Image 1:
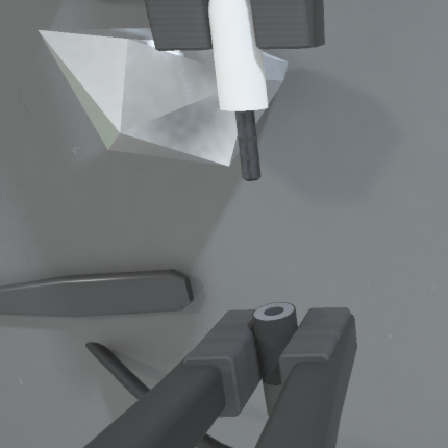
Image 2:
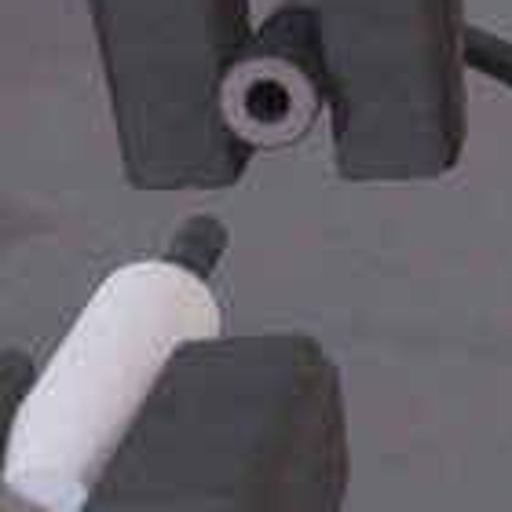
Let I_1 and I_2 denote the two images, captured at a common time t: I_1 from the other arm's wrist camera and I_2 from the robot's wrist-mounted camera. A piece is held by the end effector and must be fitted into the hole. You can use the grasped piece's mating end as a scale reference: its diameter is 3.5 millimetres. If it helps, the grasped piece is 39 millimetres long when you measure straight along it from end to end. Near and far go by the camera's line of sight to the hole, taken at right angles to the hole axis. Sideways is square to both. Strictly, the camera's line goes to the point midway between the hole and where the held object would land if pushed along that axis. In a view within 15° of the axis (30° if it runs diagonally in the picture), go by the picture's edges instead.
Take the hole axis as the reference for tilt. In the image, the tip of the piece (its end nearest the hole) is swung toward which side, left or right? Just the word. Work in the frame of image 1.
left

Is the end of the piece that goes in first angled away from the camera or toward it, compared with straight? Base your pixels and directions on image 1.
toward

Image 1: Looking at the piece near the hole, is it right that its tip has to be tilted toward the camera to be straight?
No

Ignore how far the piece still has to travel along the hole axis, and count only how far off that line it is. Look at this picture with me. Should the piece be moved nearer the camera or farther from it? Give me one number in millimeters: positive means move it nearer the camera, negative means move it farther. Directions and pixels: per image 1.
+1.4 mm

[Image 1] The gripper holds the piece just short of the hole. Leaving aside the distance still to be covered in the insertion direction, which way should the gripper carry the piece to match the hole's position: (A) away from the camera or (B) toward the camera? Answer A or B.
B

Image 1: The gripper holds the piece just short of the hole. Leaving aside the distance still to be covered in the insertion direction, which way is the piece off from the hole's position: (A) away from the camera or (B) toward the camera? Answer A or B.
A
